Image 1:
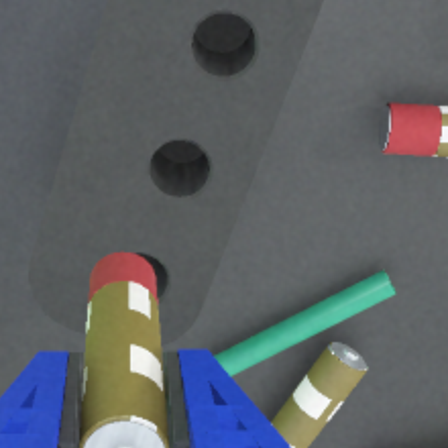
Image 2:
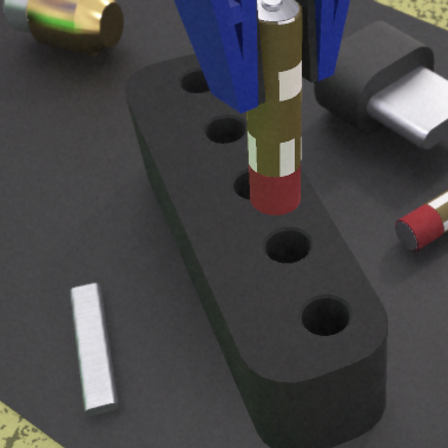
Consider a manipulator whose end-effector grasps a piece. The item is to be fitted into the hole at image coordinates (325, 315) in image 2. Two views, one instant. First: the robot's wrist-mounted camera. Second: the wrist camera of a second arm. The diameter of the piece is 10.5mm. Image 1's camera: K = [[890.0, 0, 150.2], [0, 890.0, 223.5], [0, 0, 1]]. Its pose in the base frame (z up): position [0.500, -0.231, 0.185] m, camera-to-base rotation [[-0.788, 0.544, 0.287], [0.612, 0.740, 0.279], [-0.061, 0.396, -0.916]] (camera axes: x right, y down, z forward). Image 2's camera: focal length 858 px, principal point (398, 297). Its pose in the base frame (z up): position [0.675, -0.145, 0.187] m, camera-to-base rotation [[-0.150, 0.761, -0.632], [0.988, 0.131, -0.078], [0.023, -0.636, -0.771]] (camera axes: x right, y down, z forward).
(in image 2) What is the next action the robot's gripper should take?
Tilt the piece's tail end 4° left and 3° to the near side, pivoting on its leading end. Shift the piece 8 mm right and 11 mm to the near side. Then guide it straight in.
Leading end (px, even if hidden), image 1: (122, 280)
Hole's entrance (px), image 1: (139, 280)
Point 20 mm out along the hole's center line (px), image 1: (131, 333)
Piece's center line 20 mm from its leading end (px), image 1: (123, 346)
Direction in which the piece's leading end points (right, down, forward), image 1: [-0.03, -0.40, 0.92]
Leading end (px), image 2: (275, 200)
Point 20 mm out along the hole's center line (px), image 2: (321, 256)
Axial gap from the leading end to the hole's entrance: 27 mm
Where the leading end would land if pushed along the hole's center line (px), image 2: (285, 282)
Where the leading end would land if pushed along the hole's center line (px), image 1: (135, 215)
